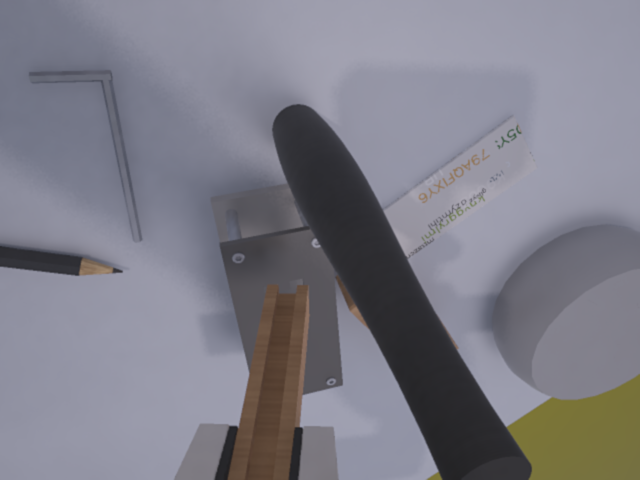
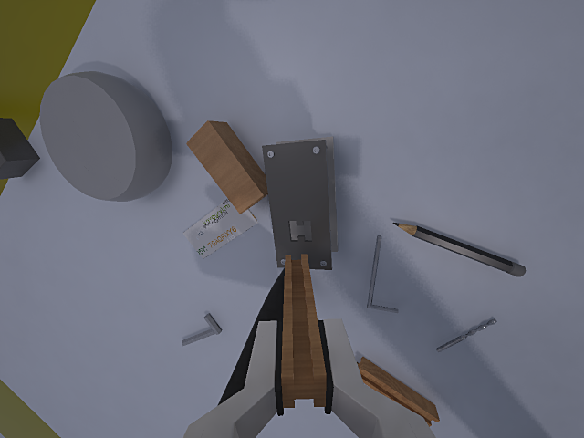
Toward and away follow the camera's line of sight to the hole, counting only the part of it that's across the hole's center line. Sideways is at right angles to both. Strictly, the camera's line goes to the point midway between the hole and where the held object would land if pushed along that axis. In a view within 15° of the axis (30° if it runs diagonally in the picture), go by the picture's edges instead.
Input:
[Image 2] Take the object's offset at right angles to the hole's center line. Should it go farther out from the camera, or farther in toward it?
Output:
Farther in toward the camera, 12.1 mm.

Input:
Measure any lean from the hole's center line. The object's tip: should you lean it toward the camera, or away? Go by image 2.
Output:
toward

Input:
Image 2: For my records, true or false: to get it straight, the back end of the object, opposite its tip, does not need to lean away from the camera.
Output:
False

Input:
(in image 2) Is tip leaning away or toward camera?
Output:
away

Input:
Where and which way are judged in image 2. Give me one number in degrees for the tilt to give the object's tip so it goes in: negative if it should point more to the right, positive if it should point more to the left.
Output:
-14°

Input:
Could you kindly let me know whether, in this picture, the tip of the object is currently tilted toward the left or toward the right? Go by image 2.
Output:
The tip is tilted toward the left.

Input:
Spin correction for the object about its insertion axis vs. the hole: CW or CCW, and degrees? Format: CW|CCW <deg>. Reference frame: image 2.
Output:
CCW 4

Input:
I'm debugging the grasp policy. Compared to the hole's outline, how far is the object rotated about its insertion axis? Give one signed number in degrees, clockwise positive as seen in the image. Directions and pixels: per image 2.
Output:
4°

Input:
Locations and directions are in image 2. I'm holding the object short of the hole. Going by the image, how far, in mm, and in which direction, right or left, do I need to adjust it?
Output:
7.8 mm, left

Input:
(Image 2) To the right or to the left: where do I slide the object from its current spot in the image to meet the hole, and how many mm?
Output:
To the left, 7.8 mm
